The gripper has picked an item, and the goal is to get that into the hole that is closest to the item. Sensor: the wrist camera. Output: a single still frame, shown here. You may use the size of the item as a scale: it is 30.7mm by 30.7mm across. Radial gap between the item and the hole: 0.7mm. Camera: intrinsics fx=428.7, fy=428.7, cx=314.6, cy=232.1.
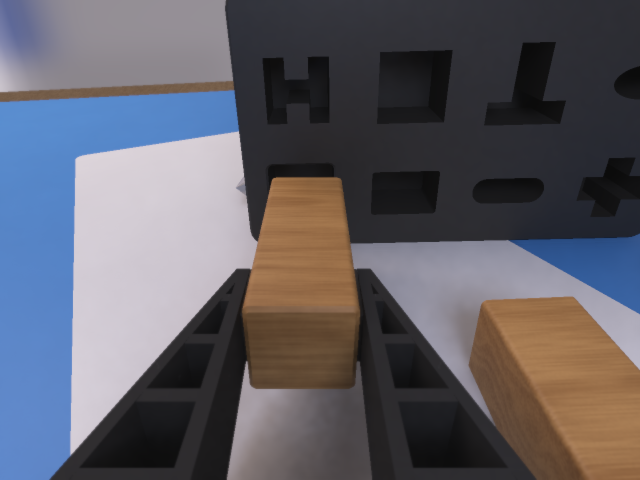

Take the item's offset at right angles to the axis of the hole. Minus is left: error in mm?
2.8 mm
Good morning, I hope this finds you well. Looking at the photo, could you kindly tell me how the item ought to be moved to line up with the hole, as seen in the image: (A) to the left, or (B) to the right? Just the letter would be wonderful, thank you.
A
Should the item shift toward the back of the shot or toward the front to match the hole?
Toward the back
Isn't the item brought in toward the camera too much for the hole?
Yes
